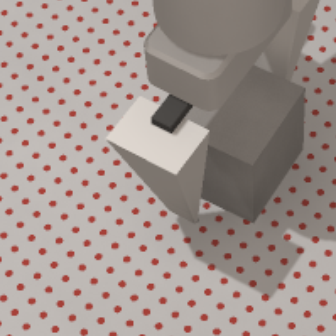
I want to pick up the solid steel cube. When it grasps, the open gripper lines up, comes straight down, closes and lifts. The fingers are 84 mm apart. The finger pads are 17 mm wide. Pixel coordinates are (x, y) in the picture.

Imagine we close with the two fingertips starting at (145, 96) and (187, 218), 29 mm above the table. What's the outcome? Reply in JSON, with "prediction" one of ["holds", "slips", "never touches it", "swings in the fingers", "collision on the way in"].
{"prediction": "slips"}
